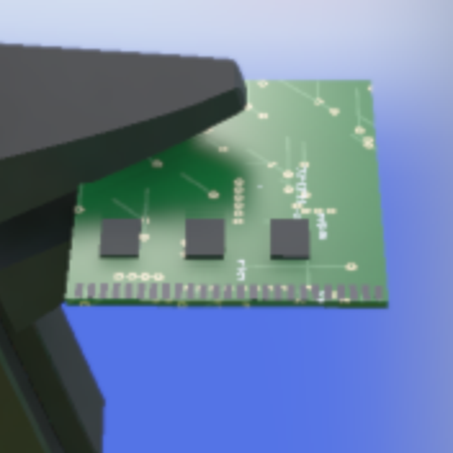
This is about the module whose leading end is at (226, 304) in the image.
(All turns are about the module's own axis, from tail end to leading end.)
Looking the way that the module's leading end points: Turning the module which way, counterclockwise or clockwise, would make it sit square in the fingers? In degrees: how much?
Clockwise, 17°
